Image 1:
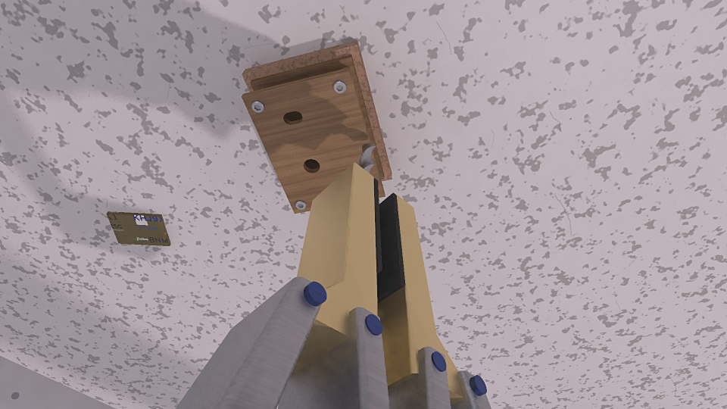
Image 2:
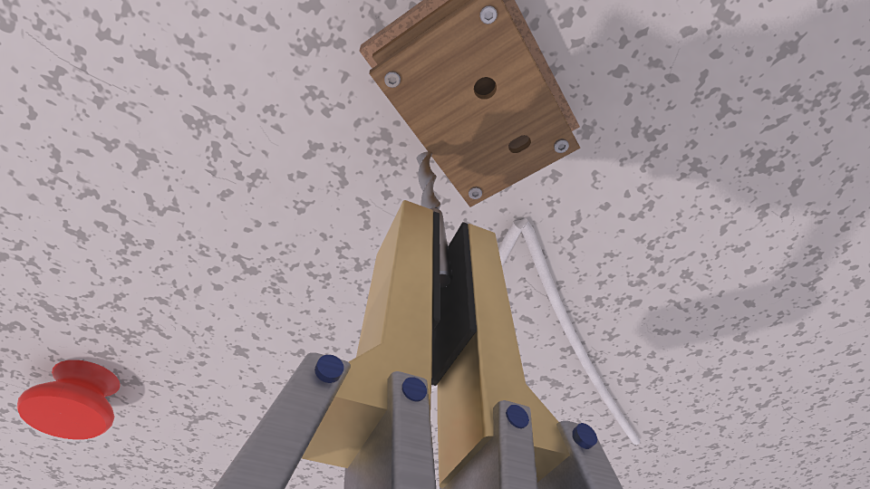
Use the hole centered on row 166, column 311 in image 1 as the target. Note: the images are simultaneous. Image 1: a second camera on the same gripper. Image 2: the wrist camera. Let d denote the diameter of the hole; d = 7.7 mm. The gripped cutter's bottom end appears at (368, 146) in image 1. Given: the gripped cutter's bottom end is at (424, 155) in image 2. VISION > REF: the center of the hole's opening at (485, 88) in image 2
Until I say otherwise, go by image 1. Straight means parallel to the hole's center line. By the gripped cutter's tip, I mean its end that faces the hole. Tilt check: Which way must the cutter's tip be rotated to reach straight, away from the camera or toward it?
The tip must be rotated 2° toward the camera.
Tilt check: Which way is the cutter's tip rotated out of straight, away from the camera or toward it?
The tip is rotated 2° away from the camera.
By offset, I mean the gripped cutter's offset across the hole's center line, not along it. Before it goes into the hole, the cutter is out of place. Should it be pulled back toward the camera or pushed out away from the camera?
Pushed out
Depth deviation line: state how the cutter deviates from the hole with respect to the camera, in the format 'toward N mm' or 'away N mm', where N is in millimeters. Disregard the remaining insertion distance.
toward 18 mm
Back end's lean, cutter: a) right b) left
b
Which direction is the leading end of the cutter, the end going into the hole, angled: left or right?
right
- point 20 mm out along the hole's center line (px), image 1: (306, 191)
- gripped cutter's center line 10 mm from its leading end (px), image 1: (367, 157)
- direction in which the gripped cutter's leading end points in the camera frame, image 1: [0.07, -0.58, 0.81]
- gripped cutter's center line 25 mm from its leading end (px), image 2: (430, 196)
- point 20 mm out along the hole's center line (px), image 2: (492, 114)
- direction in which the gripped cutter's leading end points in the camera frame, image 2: [-0.08, -0.65, 0.76]
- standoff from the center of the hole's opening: 6 mm
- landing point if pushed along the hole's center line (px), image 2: (424, 147)
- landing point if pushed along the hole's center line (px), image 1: (369, 140)
